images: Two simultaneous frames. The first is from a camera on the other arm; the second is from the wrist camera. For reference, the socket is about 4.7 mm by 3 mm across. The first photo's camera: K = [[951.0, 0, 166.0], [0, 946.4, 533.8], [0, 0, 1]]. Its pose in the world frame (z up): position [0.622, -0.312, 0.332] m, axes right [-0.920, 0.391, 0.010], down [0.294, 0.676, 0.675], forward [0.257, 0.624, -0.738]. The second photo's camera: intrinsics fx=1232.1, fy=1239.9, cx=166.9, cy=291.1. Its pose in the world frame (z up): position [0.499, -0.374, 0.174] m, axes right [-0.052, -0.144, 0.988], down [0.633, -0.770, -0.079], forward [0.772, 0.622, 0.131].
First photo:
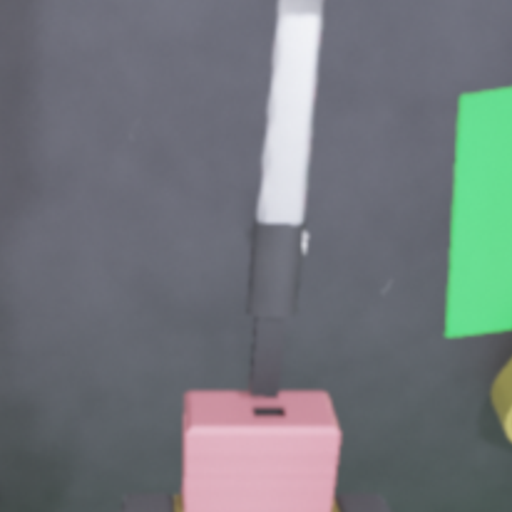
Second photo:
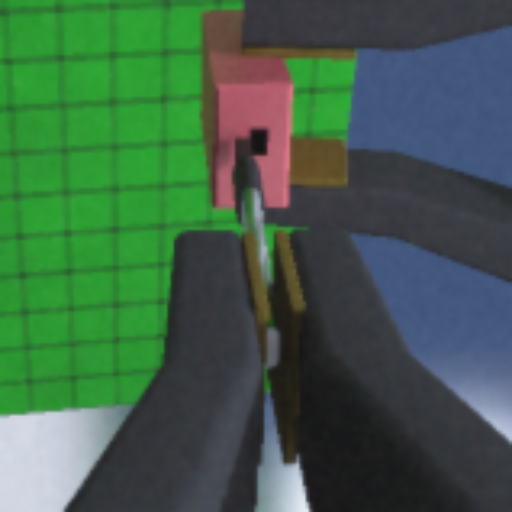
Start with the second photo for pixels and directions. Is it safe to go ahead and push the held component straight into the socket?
No. Move the held component 3 mm to the right. Then slide it straight in.

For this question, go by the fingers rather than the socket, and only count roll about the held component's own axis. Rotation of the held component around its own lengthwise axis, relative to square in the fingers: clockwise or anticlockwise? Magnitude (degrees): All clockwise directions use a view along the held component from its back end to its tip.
Can't tell exactly from this view: somewhere between 4.0° clockwise and 26.0° anticlockwise. A closer look or another angle would help.
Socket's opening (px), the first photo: (269, 412)
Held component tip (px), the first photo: (263, 394)
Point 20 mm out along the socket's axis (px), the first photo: (278, 279)
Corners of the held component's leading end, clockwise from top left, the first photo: (248, 390), (276, 391), (278, 398), (250, 397)
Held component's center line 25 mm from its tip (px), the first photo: (279, 223)
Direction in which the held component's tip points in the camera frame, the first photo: [-0.03, 0.84, 0.55]
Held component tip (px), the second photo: (242, 149)
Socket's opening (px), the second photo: (259, 141)
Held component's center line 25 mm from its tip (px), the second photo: (250, 207)
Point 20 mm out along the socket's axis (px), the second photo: (270, 189)
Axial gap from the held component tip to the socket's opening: 1 mm
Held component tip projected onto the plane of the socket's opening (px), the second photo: (241, 145)
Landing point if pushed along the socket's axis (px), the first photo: (262, 403)
